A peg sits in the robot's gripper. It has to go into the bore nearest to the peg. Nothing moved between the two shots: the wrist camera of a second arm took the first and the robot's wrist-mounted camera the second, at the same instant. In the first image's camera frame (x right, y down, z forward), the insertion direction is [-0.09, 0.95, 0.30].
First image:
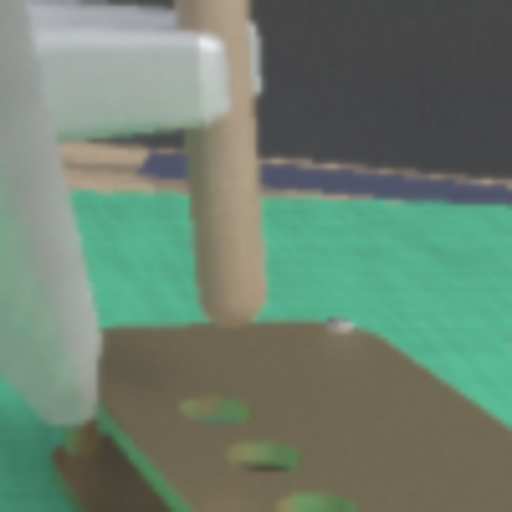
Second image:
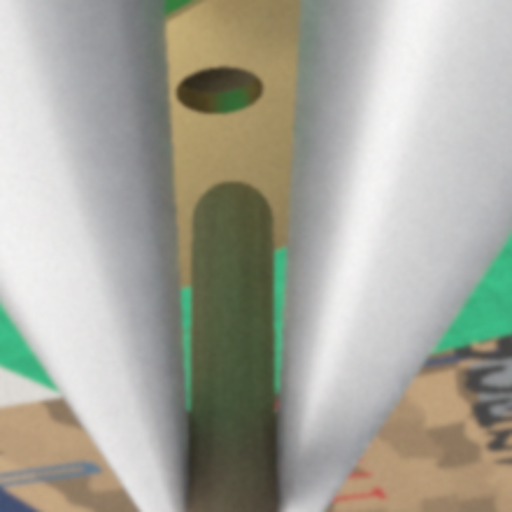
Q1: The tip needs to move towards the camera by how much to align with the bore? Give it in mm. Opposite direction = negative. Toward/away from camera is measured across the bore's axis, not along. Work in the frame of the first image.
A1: 0
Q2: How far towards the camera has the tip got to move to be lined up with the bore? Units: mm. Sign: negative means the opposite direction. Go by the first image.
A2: 0
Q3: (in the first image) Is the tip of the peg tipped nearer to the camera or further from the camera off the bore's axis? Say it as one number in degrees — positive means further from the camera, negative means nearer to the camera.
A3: 1
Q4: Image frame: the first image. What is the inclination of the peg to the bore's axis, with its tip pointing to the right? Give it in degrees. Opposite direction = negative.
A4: 8
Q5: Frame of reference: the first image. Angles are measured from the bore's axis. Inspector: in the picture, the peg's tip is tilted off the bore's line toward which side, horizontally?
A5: Right
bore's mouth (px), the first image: [217, 409]
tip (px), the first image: [233, 325]
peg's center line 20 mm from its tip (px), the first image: [222, 166]
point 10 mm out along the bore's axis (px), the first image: [223, 333]
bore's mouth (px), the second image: [219, 91]
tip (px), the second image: [232, 189]
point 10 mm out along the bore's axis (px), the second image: [225, 176]
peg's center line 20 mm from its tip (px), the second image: [232, 357]
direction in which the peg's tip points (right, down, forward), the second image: [0.00, -0.91, 0.41]
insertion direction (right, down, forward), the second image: [-0.07, -0.95, 0.29]
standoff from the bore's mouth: 11 mm
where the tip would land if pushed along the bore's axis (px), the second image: [225, 96]
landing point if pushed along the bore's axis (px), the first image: [226, 409]
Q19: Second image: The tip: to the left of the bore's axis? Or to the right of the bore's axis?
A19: right
